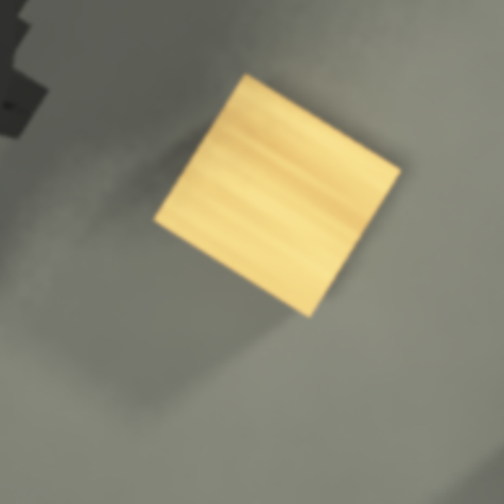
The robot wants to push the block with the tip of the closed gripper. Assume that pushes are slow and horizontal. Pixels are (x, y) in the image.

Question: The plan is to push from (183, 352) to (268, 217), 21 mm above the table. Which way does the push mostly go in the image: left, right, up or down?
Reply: up

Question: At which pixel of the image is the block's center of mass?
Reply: (280, 196)

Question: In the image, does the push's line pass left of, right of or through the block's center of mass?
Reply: Through it

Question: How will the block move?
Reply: It slides along with almost no turn.
